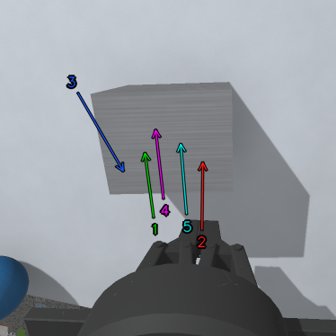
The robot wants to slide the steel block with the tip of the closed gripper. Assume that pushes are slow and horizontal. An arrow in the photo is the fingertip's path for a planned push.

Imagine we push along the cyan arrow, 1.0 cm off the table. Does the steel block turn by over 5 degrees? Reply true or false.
false
